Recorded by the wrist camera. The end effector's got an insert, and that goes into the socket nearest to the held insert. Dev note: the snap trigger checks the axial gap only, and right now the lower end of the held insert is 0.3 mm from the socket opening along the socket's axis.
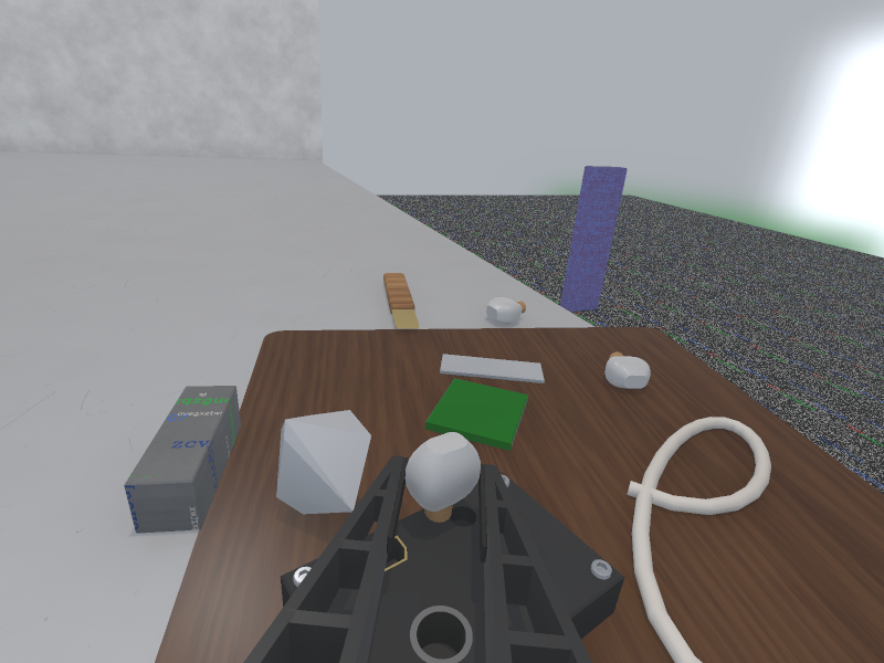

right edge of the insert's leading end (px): (450, 514)
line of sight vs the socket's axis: 46°
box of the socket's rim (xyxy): [449, 506, 476, 526]
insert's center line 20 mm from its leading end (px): (443, 468)
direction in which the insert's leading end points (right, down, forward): [-0.10, 0.91, 0.41]
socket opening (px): (463, 516)
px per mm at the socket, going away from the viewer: 2.1
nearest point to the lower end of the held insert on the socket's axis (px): (463, 515)
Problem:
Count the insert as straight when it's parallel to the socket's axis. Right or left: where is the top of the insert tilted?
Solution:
right
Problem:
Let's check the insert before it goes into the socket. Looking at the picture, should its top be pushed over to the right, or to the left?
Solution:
Left
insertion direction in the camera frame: [-0.07, 0.91, 0.41]
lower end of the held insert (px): (438, 512)
